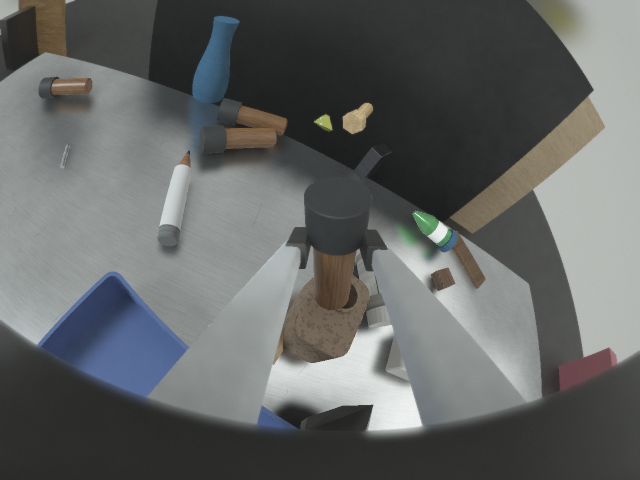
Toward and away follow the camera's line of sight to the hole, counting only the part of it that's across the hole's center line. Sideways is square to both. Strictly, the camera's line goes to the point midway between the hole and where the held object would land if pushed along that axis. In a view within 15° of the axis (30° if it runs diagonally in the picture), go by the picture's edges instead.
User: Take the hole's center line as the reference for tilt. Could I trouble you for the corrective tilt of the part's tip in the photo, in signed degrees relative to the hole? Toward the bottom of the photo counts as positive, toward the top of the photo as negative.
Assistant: -23°

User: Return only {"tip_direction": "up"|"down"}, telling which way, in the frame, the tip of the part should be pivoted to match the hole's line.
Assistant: {"tip_direction": "up"}

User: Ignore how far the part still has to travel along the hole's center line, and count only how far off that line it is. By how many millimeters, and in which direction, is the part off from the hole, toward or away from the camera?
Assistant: 13.7 mm toward the camera

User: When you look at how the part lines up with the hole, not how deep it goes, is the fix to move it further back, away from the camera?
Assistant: Yes

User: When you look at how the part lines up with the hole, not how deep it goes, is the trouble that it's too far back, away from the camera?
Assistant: No

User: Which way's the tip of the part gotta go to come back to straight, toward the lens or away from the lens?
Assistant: Toward

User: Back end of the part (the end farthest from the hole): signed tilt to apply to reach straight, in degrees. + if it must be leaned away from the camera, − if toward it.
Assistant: 13°

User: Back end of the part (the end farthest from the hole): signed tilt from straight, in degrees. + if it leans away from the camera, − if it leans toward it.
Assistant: -13°
